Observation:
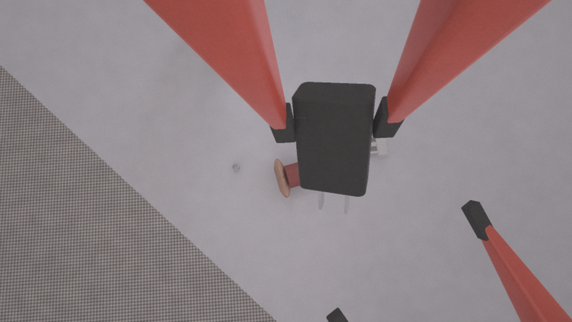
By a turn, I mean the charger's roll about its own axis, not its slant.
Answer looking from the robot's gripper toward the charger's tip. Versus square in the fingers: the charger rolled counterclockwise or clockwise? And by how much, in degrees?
Clockwise, 15.0 degrees
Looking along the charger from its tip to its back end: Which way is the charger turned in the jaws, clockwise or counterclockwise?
Counterclockwise
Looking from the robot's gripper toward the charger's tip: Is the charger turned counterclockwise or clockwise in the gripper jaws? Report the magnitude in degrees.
Clockwise, 15.0 degrees
